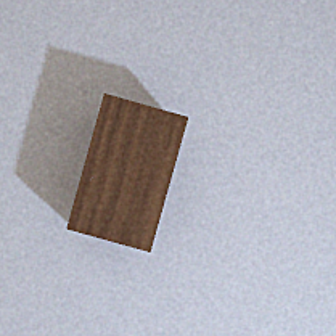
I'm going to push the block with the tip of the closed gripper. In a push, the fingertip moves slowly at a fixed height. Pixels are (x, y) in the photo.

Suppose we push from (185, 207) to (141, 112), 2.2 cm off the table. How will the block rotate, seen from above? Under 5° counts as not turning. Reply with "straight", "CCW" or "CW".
CCW
